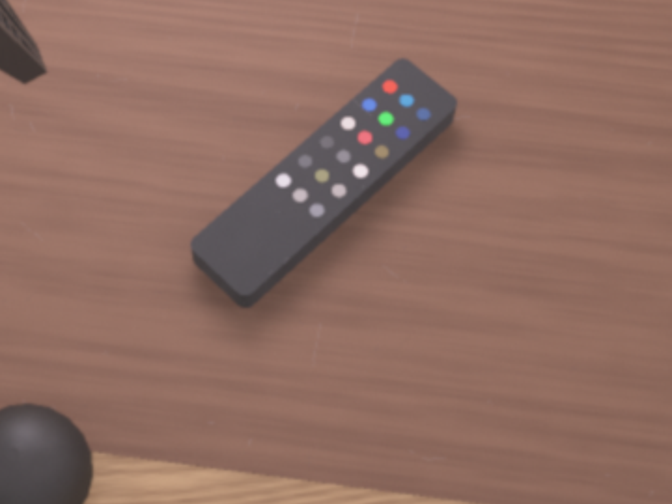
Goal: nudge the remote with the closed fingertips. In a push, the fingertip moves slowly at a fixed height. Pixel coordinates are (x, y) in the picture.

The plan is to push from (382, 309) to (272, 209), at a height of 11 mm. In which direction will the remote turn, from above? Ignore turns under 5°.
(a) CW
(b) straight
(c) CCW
a
